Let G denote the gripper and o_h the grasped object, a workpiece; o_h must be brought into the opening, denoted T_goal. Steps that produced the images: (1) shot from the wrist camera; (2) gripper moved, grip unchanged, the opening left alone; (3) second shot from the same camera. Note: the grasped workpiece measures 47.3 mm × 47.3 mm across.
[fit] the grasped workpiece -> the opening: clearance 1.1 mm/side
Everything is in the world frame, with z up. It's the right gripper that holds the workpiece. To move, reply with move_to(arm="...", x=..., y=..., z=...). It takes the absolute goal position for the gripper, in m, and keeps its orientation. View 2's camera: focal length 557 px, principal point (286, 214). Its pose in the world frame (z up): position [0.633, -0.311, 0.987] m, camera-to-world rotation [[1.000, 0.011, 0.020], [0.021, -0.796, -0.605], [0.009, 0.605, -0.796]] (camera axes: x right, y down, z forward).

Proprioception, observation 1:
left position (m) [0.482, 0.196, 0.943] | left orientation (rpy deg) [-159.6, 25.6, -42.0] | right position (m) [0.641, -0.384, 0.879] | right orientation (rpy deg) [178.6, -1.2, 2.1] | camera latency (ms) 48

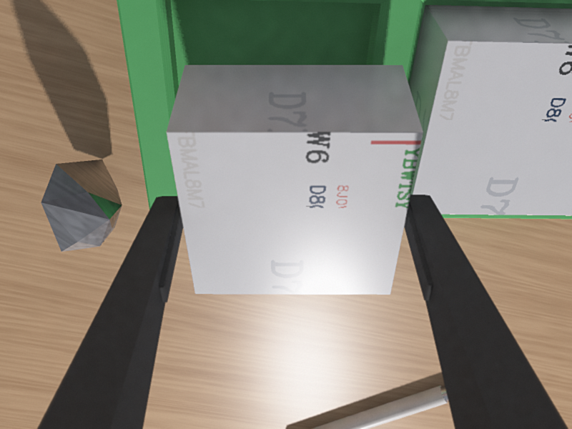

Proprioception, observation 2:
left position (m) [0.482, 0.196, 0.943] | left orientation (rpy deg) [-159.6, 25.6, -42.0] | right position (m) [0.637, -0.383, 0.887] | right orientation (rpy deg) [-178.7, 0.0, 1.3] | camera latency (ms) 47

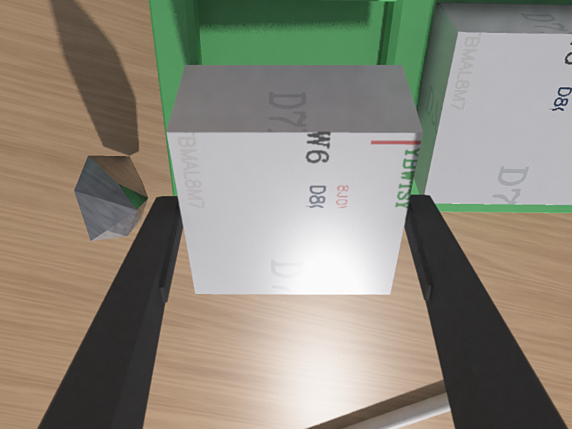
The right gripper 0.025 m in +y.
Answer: move_to(arm="right", x=0.637, y=-0.358, z=0.887)
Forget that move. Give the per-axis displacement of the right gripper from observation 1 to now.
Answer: [-0.004, 0.001, 0.008]
